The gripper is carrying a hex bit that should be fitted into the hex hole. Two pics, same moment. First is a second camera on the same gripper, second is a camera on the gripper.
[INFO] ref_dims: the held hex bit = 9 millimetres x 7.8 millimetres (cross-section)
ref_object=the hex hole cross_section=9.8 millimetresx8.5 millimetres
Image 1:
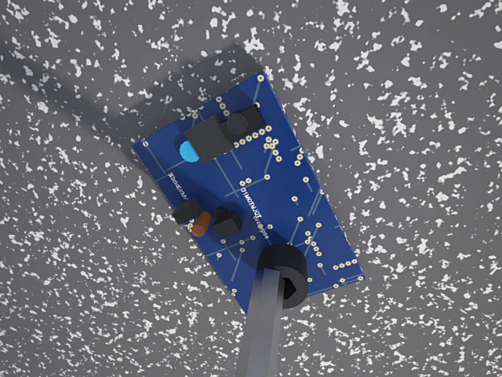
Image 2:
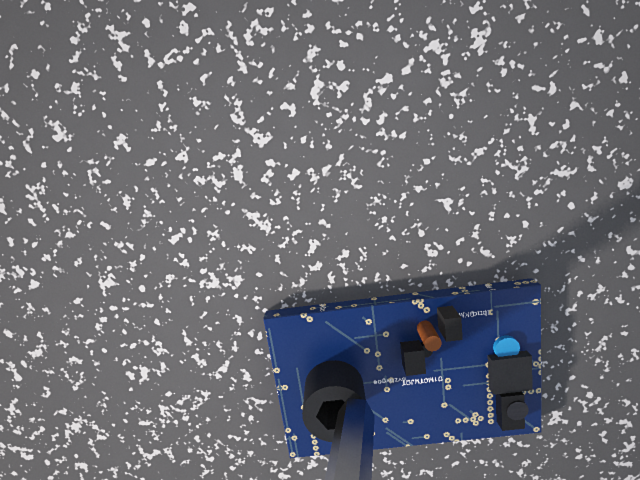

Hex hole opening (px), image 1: [280, 288]
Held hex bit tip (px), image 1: [270, 276]
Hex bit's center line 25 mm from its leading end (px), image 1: [257, 361]
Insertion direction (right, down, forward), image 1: [0.14, -0.40, 0.91]
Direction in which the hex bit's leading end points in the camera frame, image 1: [0.17, -0.55, 0.82]
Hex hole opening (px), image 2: [334, 414]
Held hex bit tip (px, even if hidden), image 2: [356, 412]
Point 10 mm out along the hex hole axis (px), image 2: [335, 444]
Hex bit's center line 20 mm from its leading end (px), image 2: [349, 470]
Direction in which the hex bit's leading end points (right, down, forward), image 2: [0.16, -0.15, 0.97]
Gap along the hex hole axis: 0.7 mm
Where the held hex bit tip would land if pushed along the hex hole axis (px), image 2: [356, 410]
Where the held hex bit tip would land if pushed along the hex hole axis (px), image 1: [270, 275]
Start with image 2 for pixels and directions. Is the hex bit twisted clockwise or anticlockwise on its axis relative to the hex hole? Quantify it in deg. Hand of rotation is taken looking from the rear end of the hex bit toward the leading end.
Clockwise, 8.4°
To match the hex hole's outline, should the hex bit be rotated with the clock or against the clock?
against
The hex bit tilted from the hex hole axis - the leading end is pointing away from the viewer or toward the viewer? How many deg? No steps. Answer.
Away, 5.9°
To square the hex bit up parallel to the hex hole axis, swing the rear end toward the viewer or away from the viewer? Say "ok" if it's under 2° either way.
Away
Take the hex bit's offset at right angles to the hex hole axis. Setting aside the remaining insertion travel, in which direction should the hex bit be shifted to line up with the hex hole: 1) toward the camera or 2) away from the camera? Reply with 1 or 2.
2
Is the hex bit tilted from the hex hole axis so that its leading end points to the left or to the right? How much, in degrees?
Right, 8.0°
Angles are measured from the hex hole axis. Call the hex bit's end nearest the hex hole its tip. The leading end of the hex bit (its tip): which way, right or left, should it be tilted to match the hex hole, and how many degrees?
Left, 8.0°
